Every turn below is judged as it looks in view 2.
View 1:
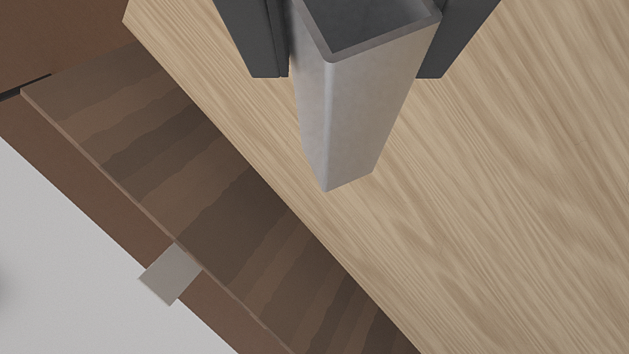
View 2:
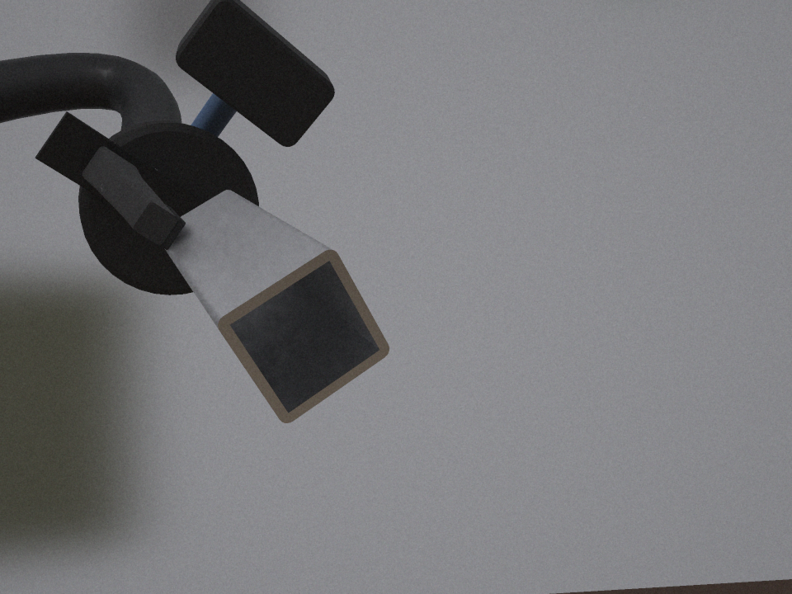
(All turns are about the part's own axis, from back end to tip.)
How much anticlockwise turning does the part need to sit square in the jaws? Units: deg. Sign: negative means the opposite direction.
25

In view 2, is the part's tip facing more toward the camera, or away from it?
Toward
